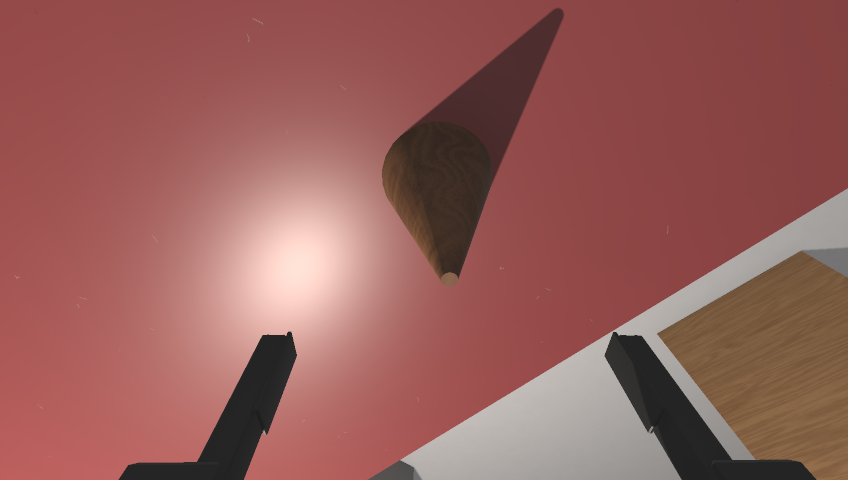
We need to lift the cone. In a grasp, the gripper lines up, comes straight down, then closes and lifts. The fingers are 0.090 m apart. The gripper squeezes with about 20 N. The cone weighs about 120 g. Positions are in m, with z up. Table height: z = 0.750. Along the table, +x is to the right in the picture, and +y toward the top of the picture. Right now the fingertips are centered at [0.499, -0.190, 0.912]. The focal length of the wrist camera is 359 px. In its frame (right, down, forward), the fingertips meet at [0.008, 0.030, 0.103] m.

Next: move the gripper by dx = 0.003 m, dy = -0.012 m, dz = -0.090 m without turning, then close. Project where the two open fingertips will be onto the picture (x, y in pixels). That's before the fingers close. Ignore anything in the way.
[356, 230] and [529, 231]

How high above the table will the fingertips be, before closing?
0.072 m

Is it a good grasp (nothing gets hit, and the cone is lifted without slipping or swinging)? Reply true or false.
true

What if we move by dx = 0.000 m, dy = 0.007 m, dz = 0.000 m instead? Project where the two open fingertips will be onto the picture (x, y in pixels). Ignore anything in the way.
[290, 325] and [614, 325]

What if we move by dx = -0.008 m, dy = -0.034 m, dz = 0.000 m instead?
[289, 416] and [559, 416]

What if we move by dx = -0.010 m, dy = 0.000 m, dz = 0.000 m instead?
[259, 343] and [573, 344]

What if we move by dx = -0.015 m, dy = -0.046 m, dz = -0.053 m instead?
[313, 329] and [502, 329]

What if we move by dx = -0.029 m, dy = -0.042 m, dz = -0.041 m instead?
[272, 343] and [476, 343]

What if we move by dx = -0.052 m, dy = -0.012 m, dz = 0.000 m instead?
[126, 374] and [426, 374]

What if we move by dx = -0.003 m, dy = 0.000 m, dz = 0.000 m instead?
[283, 343] and [597, 343]

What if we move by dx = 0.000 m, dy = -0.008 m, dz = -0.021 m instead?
[315, 315] and [574, 315]
